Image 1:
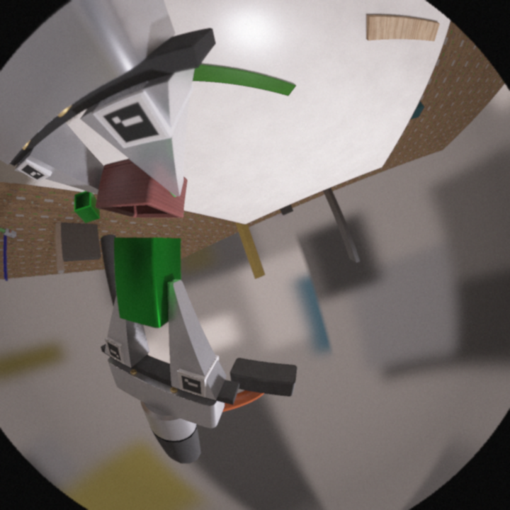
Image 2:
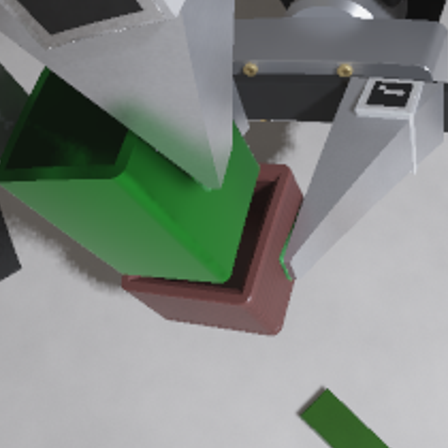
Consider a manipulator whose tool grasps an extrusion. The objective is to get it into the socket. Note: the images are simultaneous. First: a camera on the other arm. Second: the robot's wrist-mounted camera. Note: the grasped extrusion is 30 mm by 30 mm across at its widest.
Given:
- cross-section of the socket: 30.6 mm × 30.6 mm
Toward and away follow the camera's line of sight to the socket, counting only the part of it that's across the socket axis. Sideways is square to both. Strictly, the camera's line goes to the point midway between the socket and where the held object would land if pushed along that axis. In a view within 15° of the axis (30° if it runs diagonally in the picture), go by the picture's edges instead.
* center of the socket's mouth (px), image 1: (140, 212)
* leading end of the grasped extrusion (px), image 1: (148, 237)
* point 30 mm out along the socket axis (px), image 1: (136, 266)
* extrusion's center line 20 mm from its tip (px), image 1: (148, 272)
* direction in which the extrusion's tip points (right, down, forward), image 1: [0.02, -1.00, -0.04]
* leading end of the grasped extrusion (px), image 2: (186, 216)
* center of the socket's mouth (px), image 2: (202, 225)
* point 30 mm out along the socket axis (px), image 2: (147, 160)
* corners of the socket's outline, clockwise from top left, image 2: (173, 172), (272, 177), (237, 286), (135, 274)
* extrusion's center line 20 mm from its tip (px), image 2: (147, 174)
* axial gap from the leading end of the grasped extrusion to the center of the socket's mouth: 13.7 mm
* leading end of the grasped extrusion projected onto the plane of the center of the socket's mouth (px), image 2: (209, 243)
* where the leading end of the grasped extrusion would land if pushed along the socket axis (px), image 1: (150, 213)
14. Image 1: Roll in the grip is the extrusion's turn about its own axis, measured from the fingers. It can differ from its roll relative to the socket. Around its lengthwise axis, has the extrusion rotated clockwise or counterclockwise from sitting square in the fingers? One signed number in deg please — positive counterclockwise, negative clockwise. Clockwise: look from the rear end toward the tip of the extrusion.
-2
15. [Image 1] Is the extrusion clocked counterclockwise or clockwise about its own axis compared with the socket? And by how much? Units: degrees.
2 degrees counterclockwise
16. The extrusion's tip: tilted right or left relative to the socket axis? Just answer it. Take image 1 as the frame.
left
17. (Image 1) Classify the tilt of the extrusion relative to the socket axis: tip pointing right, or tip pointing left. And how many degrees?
3 degrees left
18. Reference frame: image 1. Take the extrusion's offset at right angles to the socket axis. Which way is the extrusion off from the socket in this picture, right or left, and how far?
Right, 6.2 mm
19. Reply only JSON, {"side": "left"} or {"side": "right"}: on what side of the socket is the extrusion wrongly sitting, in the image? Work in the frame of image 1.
{"side": "right"}
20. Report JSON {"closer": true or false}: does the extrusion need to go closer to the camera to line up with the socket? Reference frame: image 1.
{"closer": true}
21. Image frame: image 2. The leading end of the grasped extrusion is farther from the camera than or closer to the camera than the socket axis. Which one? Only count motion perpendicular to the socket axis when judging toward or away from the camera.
closer
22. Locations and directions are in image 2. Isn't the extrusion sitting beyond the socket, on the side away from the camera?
No
